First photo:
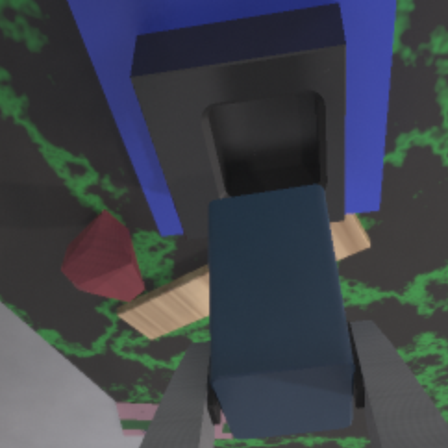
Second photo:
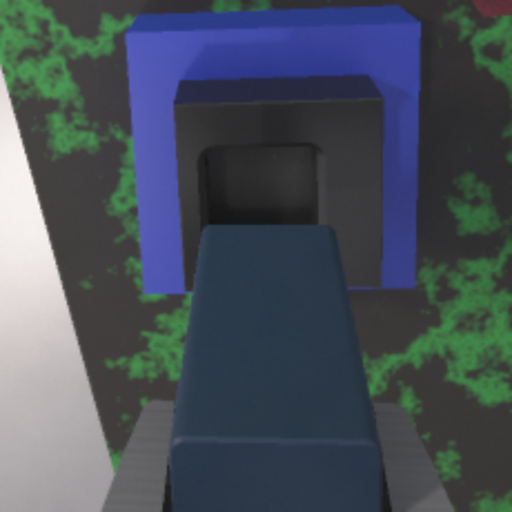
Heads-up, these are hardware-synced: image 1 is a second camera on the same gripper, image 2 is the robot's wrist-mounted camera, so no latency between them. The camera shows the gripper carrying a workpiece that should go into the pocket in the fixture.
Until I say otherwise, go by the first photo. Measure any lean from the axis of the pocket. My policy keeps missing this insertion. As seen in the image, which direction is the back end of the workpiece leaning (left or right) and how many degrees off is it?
Right, 2 degrees
